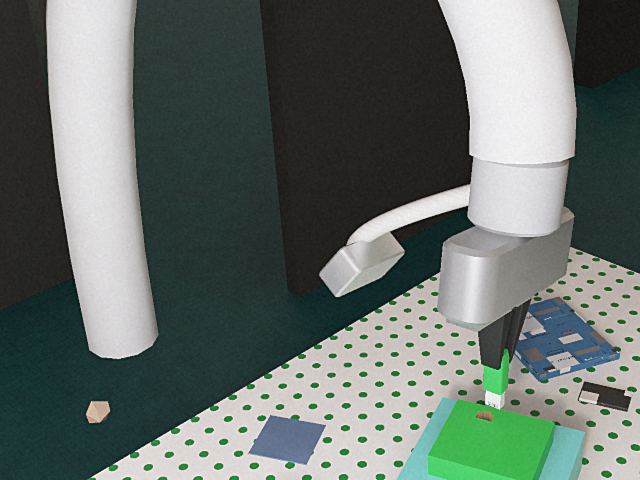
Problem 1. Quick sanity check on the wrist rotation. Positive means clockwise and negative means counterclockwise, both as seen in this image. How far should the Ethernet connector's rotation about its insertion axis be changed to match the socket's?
-11.5°
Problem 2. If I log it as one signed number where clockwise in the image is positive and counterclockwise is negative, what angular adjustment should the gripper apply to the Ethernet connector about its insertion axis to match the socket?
-11.5°
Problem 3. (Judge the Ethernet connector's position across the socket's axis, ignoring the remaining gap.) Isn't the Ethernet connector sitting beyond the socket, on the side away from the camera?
Yes
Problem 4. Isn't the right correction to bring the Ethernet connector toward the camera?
Yes
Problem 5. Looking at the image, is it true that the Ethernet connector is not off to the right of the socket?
No
